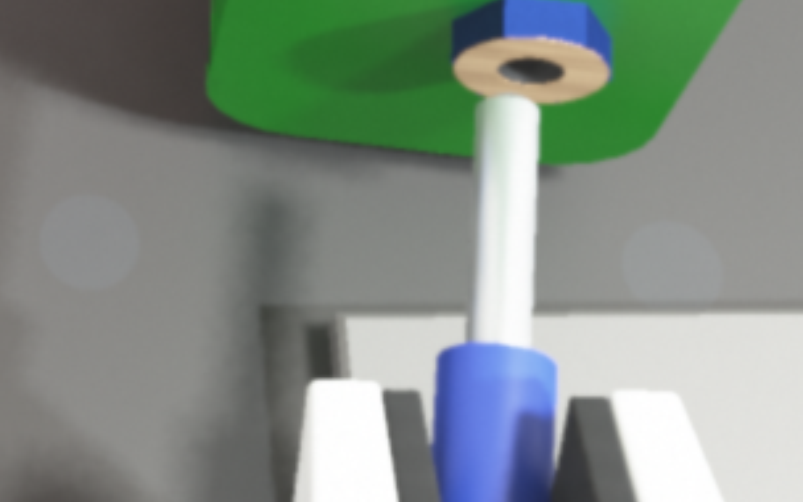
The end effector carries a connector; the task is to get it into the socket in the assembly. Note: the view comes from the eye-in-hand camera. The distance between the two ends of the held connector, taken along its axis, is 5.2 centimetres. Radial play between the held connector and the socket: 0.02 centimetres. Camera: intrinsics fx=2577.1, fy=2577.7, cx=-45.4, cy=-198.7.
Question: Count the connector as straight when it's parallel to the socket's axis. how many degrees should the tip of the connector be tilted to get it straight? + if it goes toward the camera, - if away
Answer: +1.5°

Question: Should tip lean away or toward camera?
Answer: toward

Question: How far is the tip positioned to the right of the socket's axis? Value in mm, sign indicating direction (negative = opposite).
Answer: -1.5

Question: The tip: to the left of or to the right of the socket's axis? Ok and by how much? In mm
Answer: 1.5 mm left

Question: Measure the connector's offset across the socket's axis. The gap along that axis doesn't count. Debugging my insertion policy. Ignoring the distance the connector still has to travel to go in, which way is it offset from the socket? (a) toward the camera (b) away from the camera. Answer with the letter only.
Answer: a

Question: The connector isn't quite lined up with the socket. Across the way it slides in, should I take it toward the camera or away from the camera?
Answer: away

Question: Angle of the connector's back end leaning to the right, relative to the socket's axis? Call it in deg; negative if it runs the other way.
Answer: -1.4
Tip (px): (507, 102)
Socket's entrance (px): (531, 70)
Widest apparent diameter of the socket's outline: 68 px
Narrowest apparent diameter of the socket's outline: 28 px
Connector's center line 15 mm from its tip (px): (498, 318)
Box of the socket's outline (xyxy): [497, 56, 565, 84]
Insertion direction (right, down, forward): [0.12, -0.86, 0.50]
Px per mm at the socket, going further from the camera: 6.4
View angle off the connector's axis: 64.0 degrees
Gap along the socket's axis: 2.8 mm
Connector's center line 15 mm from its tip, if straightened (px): (504, 321)
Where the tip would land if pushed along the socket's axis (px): (508, 62)
